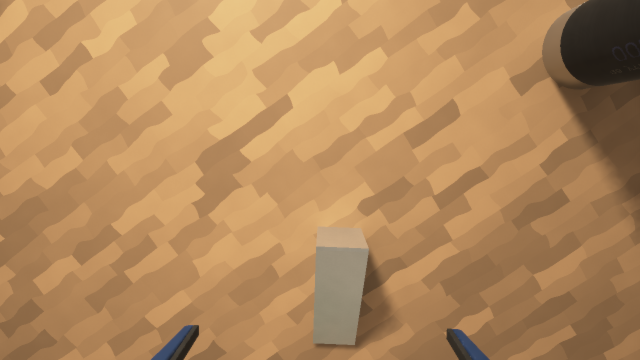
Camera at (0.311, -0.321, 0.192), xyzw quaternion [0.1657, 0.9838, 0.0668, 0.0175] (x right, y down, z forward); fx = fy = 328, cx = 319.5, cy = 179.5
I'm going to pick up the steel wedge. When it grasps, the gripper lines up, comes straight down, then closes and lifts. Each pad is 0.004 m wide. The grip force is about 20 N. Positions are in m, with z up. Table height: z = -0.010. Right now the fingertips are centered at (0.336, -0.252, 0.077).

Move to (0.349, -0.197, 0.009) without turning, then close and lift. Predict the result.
The fingers miss it, and close on air.
